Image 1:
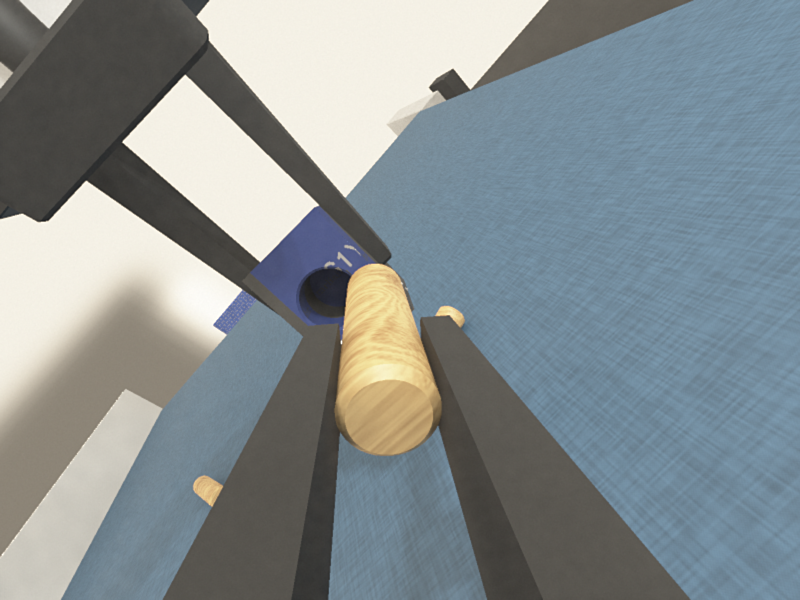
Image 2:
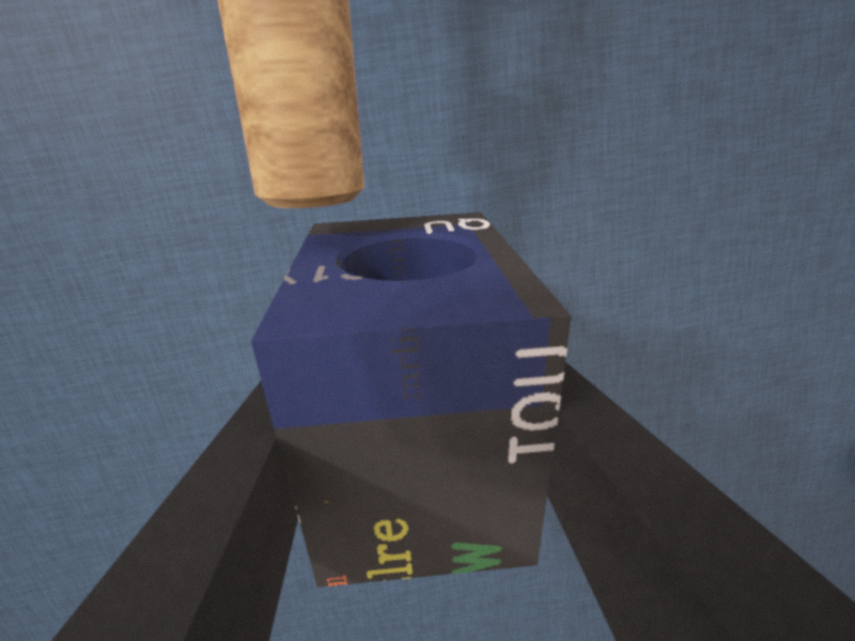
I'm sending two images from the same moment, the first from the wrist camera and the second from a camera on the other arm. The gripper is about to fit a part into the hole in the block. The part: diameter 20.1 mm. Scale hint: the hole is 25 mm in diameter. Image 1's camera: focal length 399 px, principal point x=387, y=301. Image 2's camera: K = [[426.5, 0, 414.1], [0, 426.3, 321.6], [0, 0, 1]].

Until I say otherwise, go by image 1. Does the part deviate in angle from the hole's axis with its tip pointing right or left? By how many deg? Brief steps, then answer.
Tip at x=374, y=288
50 mm back along its center line: x=381, y=346
If it were straight, that would be at x=377, y=338
The difference has a component of 5.6 px right
At about 3.95 px/mm, that's 5.6 / 3.95 = 1.4 mm
Its rear end leans asin(1.4 / 50) = 2° that way, so its tip points left
Answer: left, 2 degrees
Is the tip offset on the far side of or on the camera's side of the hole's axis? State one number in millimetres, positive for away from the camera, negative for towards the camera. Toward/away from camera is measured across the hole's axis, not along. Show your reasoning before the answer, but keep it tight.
Image 1: tip at x=374, y=288, hole at x=330, y=299
Image 2: tip at x=312, y=200, hole at x=408, y=252
Let g be the gap along the axis, d the offset away from image 1's camera, and s the offset to the right in image 1
s ≈ 16.2 mm
In image 1 it looks -9.2 mm out along the axis: 0.29 g + 0.94 d - 0.17 s = -9.2
In image 2 it looks 10.8 mm out along the axis: 0.95 g + 0.2 d + 0.25 s = 10.8
Solving: g = 9.1 mm, d = -9.7 mm
Answer: -9.7
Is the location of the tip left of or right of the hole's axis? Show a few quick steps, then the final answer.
Tip at x=374, y=288, hole at x=330, y=299
Gap along the axis ≈ 9.2 mm
Pushed straight in, it lands at x=374, y=283
Its miss has a component of 41.1 px right
Scale that way ≈ 2.54 px/mm
Offset = 41.1 / 2.54 = 16.2 mm
Answer: right
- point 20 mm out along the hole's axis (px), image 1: x=324, y=315
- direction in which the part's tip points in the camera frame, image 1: [-0.06, -0.32, 0.94]
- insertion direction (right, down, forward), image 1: [-0.04, -0.28, 0.96]
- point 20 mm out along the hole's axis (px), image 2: x=401, y=135
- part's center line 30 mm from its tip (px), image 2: x=285, y=7
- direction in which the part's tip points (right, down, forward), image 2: [0.04, 0.90, 0.43]
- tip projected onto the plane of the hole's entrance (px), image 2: x=320, y=247
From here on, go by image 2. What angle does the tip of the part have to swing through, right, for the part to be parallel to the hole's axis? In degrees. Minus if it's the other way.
1
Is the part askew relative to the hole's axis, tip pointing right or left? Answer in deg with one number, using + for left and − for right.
1
